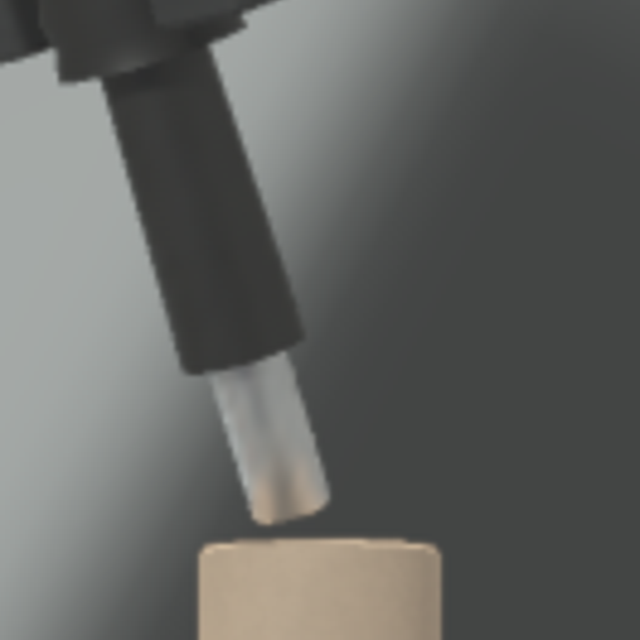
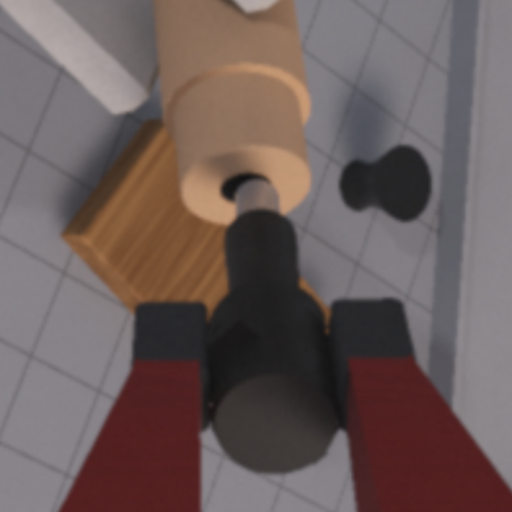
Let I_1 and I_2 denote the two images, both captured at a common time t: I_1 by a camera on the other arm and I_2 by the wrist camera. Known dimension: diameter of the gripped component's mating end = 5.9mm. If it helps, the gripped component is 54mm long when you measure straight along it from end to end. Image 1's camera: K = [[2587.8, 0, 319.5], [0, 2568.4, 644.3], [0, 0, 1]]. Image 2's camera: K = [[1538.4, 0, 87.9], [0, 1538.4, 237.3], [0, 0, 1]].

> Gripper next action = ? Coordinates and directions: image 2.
Tilt the gripped component's tail end 27 degrees further from the camera, pivoting on its leading end. Move the gripped component 0.0013 m to the left and 0.0016 m further from the camera. Then slide it straight in.
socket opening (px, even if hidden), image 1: (319, 549)
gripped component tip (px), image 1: (292, 508)
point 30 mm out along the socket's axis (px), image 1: (319, 152)
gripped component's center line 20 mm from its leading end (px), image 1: (213, 252)
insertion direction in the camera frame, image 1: [0.00, 1.00, -0.05]
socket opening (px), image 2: (245, 188)
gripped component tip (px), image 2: (256, 198)
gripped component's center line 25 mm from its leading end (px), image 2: (264, 289)
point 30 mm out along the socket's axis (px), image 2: (268, 377)
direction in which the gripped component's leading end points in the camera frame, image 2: [0.06, -0.47, 0.88]
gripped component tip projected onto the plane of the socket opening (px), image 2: (254, 180)
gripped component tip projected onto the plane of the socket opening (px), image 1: (292, 549)
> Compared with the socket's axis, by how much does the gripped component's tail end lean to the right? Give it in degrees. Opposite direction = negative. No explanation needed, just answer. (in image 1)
-16
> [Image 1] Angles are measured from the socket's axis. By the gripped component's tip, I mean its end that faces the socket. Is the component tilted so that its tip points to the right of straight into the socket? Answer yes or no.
yes
